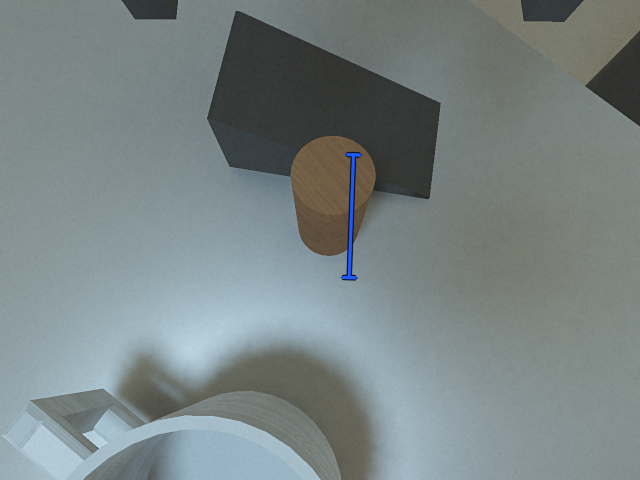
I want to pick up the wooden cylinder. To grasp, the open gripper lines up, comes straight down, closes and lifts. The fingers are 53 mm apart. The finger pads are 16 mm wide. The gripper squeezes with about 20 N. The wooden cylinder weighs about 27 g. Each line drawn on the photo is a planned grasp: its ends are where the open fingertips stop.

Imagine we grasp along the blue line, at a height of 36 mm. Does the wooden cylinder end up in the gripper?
Yes

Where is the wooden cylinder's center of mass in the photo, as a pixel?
(330, 204)
